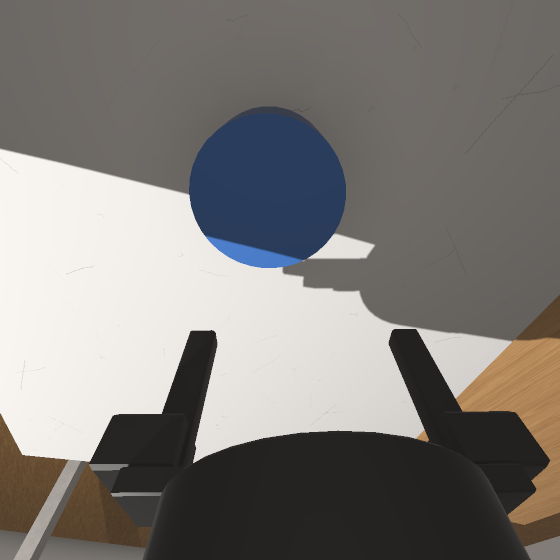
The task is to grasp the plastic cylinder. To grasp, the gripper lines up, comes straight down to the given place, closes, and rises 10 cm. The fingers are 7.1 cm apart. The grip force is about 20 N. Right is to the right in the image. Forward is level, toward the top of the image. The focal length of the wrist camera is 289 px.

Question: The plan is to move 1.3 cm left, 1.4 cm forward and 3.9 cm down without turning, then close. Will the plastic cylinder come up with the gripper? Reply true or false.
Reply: false

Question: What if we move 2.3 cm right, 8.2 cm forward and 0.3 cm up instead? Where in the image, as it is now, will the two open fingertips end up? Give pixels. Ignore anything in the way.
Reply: (269, 105) and (558, 104)

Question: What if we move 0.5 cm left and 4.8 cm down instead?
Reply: (223, 272) and (352, 272)

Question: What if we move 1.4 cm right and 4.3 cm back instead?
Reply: (256, 397) and (398, 396)

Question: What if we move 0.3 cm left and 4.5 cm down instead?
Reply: (225, 275) and (356, 275)

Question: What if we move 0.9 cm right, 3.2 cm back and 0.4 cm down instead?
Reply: (245, 376) and (391, 375)

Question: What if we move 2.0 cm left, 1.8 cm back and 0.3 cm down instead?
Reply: (178, 359) and (334, 358)

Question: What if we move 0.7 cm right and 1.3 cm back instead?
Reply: (237, 356) and (399, 355)

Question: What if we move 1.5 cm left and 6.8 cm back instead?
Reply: (205, 424) and (335, 423)
